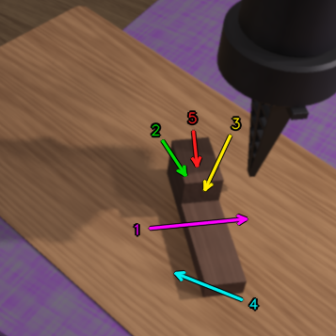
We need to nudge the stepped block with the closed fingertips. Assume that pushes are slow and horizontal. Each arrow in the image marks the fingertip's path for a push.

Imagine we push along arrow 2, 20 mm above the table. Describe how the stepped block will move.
It slides along with almost no turn.
